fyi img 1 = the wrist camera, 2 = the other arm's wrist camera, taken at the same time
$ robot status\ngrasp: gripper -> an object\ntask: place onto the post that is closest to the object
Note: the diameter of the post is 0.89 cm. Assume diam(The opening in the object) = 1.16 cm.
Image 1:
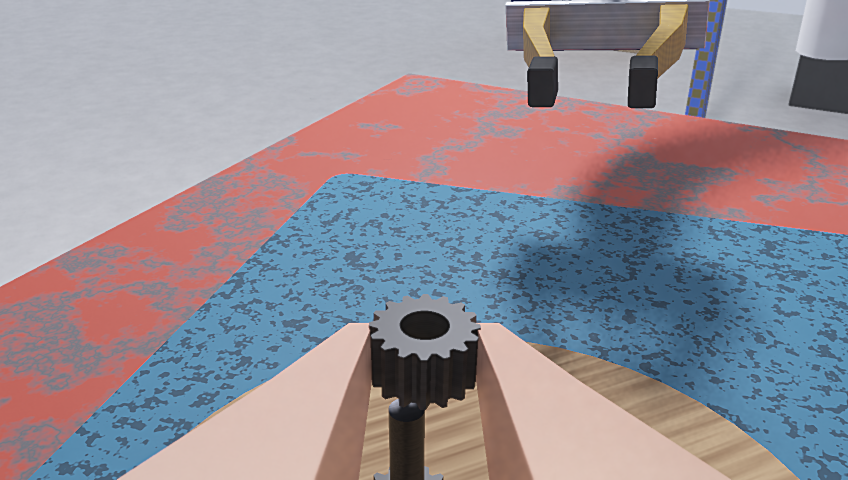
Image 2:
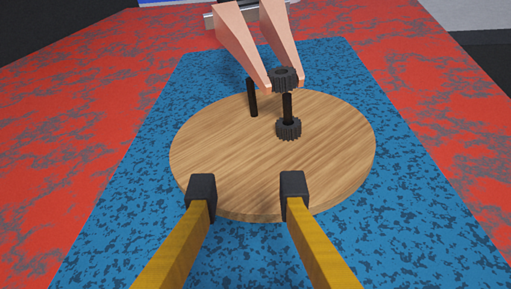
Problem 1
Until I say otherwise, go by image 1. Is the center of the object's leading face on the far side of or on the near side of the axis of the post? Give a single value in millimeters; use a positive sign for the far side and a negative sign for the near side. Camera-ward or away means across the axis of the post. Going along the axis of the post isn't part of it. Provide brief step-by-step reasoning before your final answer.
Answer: Image 1: bottom at [423, 373], post at [406, 409]
Image 2: bottom at [282, 86], post at [286, 94]
Let g be the gap along the axis, d the offset away from image 1's camera, and s the offset to the right in image 1
s ≈ 4.2 mm
In image 1 it looks 8.3 mm out along the axis: 0.76 g + 0.65 d - 0.01 s = 8.3
In image 2 it looks 7.2 mm out along the axis: 0.88 g - 0.45 d - 0.16 s = 7.2
Solving: g = 9.7 mm, d = 1.5 mm
Answer: 1.5

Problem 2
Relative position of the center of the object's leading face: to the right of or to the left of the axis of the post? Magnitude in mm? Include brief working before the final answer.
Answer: Bottom at [423, 373], post at [406, 409]
Gap along the axis ≈ 9.7 mm
Pushed straight on, it lands at [423, 405]
Its miss has a component of 17.1 px right
Scale that way ≈ 4.11 px/mm
Offset = 17.1 / 4.11 = 4.2 mm
Answer: right, 4.2 mm

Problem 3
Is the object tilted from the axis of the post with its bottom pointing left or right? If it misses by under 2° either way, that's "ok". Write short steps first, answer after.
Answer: Bottom at [423, 373]
10 mm back along its center line: [424, 339]
If it were straight, that would be at [424, 339]
The difference has a component of 0.5 px right
At about 4.31 px/mm, that's 0.5 / 4.31 = 0.1 mm
Its upper end leans asin(0.1 / 10) = 1° that way, so its bottom points left
Answer: ok
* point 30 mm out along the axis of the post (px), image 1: [405, 305]
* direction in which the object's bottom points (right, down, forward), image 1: [-0.01, 0.87, 0.49]
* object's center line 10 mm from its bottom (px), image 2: [281, 76]
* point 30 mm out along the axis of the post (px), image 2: [285, 63]
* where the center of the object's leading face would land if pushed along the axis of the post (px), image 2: [283, 96]

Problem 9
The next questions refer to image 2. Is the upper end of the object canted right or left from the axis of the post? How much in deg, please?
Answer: left, 1°
